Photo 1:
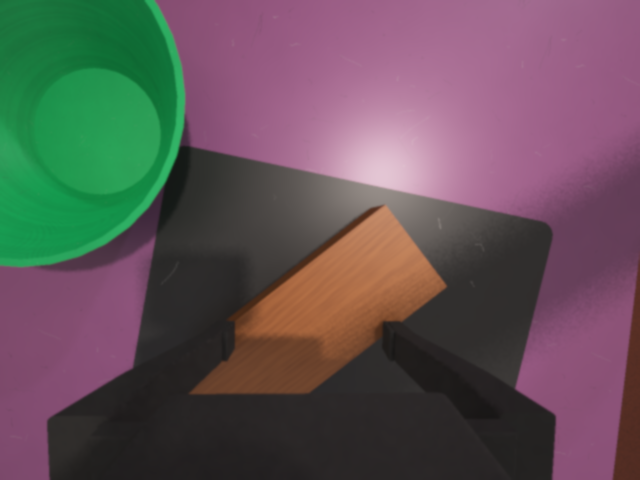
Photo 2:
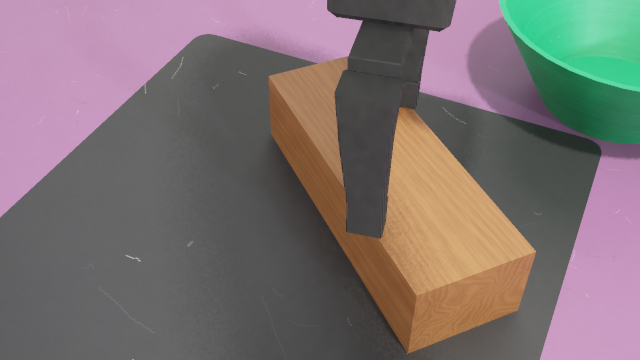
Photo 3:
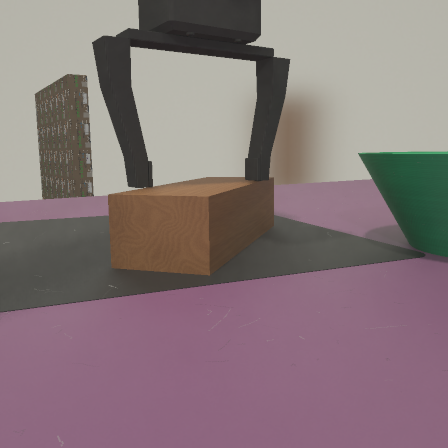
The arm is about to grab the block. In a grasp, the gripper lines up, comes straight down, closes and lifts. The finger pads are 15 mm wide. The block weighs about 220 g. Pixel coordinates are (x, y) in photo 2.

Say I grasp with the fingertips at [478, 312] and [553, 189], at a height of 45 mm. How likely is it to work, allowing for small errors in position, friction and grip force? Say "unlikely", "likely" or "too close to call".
unlikely
